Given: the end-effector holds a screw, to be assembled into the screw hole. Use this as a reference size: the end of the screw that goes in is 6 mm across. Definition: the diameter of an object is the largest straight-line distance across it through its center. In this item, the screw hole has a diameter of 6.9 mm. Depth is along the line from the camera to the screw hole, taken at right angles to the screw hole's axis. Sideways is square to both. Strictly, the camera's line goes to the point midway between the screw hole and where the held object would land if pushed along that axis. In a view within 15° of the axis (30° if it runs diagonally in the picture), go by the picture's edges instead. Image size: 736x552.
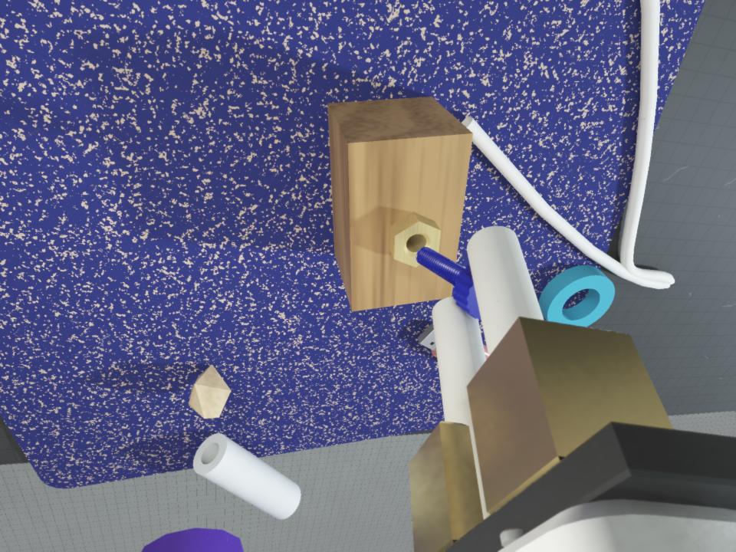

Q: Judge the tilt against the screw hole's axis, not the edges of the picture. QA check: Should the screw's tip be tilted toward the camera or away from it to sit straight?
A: The tip should be tilted 4° toward the camera.

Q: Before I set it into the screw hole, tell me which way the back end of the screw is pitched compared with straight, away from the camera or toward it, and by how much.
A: Toward the camera by 4°

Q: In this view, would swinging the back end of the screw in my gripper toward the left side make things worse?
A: No

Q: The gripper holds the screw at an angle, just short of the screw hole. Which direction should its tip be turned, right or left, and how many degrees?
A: Right, 18 degrees
